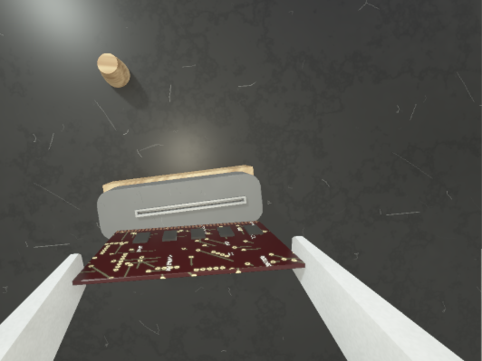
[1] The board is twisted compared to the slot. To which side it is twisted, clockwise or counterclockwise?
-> Clockwise
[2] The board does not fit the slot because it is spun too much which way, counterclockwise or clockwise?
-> clockwise
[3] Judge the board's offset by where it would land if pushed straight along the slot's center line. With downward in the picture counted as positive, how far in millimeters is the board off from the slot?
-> +1.4 mm
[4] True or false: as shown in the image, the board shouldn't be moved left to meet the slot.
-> True
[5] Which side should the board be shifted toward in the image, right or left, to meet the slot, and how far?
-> Right, 2.4 mm
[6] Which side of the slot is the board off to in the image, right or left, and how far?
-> Left, 2.4 mm
